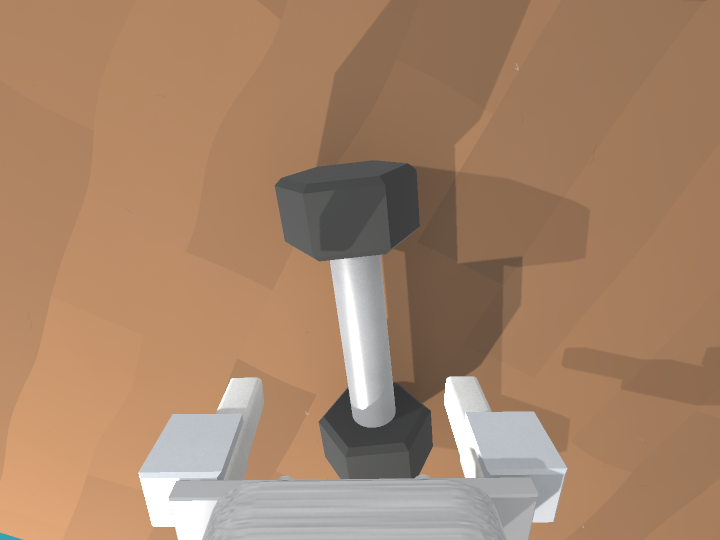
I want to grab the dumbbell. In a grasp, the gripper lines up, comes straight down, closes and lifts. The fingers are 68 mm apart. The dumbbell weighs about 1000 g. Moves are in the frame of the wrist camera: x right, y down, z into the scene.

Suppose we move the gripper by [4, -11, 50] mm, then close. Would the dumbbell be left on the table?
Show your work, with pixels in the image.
Open fingertips: [294, 339] and [431, 339]
Their height above the table: 33 mm
Way in: clear.
The fingers overlap it by 6 mm from their tips.
They meet a corner or a slope.
That's too steep for friction to hold.
Answer: Yes.

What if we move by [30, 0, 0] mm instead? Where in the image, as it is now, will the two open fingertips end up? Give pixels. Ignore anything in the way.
[343, 390] and [524, 389]

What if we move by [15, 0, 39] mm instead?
[314, 366] and [458, 365]
